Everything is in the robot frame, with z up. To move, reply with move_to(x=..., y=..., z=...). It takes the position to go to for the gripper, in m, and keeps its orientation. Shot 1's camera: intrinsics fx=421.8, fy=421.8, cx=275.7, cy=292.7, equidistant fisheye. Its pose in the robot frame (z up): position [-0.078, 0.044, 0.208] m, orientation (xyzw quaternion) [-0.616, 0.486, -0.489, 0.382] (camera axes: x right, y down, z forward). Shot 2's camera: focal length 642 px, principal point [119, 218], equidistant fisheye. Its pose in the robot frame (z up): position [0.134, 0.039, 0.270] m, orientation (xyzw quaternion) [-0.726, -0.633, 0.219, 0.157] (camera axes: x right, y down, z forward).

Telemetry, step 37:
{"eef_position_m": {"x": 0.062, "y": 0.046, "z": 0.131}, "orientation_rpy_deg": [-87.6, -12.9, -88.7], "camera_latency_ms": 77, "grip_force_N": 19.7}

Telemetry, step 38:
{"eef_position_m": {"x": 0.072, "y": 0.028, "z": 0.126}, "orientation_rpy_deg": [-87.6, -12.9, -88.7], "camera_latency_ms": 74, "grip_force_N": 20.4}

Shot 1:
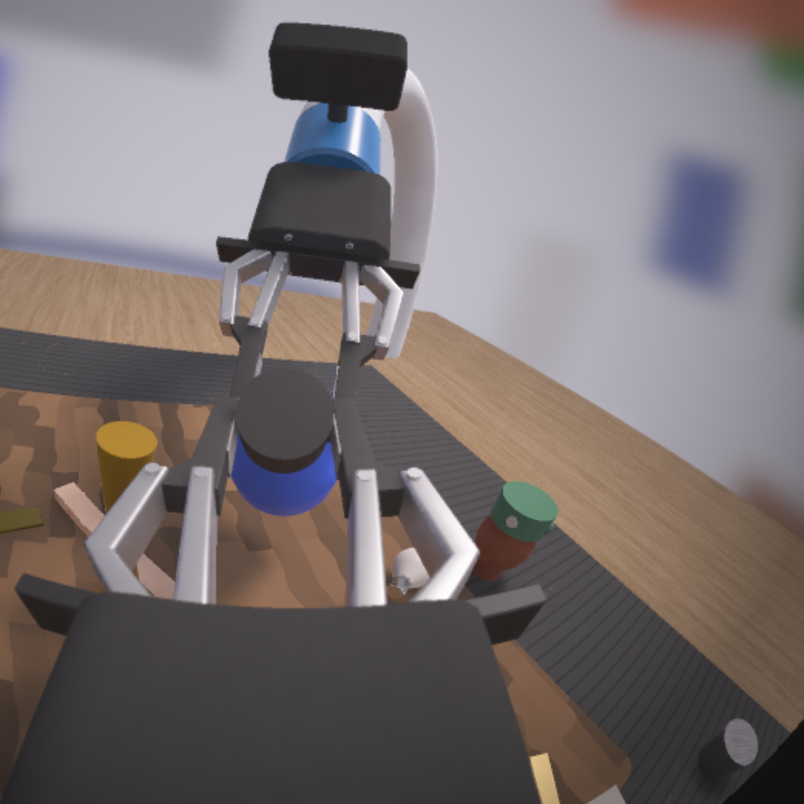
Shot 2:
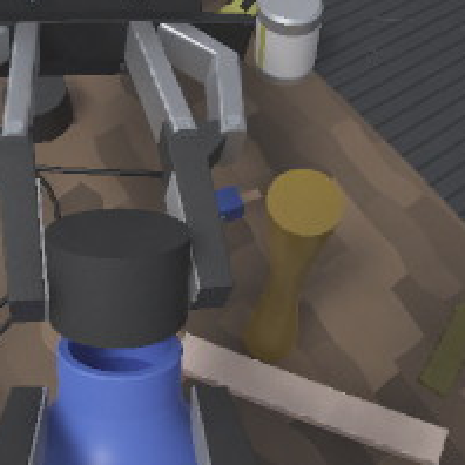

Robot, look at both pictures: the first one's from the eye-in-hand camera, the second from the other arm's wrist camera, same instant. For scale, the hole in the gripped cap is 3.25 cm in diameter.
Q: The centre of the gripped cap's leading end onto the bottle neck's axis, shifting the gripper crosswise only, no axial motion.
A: move_to(x=0.077, y=0.028, z=0.130)

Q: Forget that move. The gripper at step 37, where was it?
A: {"x": 0.062, "y": 0.046, "z": 0.131}

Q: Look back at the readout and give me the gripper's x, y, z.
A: {"x": 0.072, "y": 0.028, "z": 0.126}
